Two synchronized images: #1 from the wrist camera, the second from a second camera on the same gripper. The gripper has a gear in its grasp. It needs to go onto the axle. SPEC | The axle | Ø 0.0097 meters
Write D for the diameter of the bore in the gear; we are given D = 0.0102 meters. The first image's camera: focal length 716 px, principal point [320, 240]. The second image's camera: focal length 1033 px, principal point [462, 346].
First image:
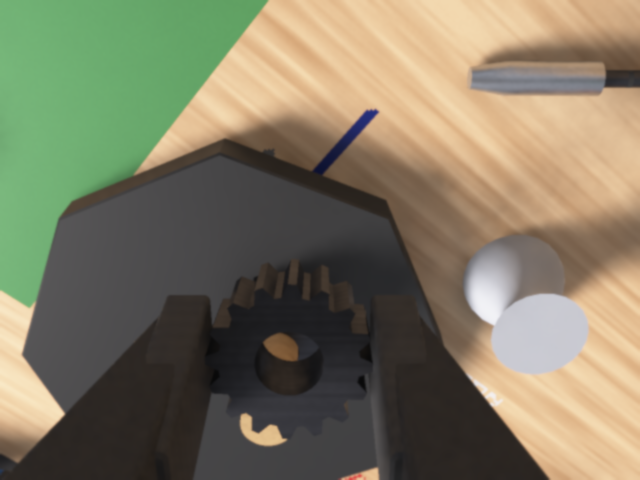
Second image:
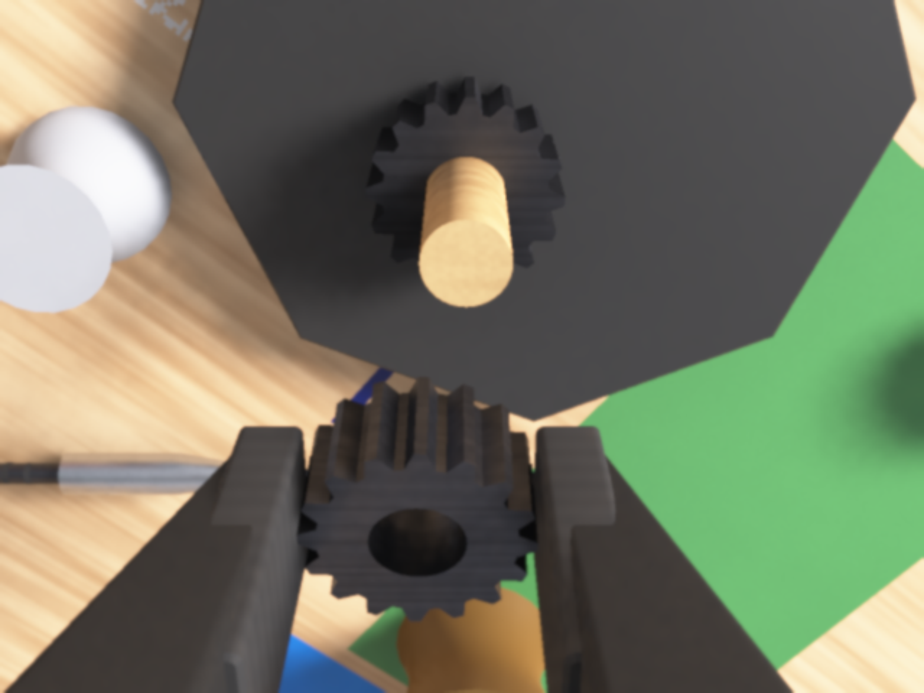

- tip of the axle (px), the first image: [267, 424]
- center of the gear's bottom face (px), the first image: [292, 332]
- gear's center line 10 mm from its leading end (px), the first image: [289, 359]
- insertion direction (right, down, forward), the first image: [0.00, -0.44, 0.90]
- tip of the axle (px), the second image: [466, 263]
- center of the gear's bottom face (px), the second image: [421, 464]
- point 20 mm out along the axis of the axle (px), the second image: [467, 349]
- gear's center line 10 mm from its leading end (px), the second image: [418, 531]
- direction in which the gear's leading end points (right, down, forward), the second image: [0.00, -0.60, 0.80]
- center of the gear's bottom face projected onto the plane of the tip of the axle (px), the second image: [422, 446]
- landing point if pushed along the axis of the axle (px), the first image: [293, 319]
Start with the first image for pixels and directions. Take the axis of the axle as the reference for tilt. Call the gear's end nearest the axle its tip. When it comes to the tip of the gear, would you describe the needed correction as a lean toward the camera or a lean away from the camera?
Toward
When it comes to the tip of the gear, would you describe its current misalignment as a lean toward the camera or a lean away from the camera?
Away
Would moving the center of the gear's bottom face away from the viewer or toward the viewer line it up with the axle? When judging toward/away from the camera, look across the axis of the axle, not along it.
away
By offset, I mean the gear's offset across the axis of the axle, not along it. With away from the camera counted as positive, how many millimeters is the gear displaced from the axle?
-23 mm
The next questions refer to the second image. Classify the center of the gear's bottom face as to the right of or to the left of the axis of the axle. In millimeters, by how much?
left, 4 mm
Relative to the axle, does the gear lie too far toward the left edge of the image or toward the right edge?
It lies too far toward the left edge.
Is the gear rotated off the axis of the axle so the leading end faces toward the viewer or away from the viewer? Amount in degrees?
toward, 10 deg
